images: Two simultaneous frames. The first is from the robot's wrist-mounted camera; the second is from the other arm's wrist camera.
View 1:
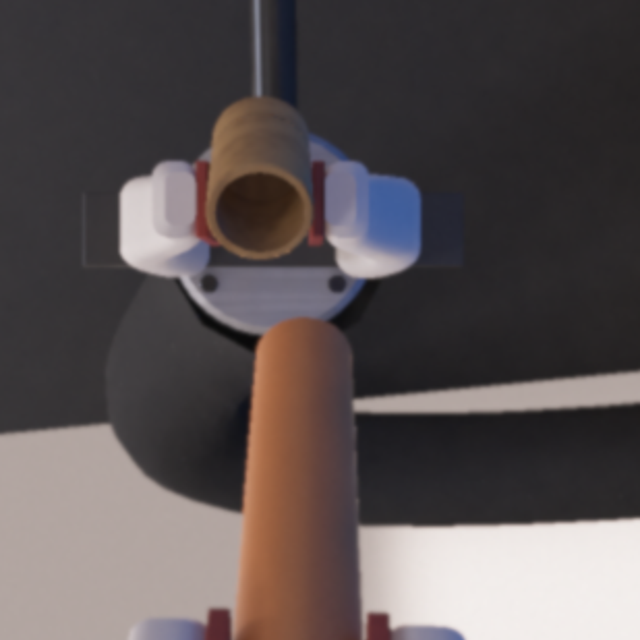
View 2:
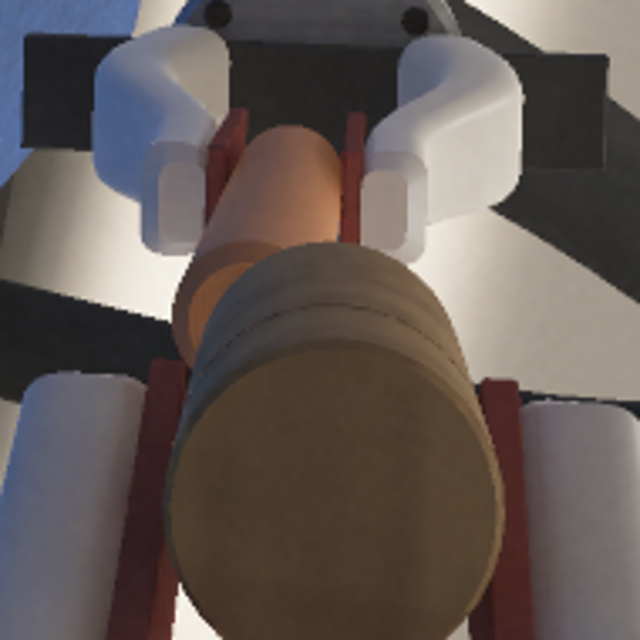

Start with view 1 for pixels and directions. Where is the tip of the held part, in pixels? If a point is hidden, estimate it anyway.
(304, 351)
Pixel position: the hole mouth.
(260, 213)
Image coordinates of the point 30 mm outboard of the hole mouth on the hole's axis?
(258, 307)
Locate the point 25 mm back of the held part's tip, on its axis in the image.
(302, 457)
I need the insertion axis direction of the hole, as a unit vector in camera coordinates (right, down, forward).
[-0.01, -0.54, 0.84]
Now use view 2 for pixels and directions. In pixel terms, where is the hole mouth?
(329, 373)
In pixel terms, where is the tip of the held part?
(247, 322)
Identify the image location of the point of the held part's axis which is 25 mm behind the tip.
(265, 262)
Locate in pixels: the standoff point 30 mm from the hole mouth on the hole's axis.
(326, 284)
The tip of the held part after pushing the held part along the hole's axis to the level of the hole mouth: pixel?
(229, 434)
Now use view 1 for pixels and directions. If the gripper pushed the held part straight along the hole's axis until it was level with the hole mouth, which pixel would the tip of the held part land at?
(299, 236)
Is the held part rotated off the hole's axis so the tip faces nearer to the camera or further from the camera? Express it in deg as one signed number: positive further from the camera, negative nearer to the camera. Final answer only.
+1.3
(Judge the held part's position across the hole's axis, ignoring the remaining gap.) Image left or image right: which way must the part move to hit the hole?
Image left
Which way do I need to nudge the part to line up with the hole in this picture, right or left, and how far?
Left, 6.7 mm
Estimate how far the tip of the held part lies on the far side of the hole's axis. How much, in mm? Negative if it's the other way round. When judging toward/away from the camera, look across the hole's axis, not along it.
+4.7
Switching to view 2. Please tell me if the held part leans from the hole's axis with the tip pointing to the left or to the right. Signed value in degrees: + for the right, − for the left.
-2.0
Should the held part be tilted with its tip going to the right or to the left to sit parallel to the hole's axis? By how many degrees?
2.0° right
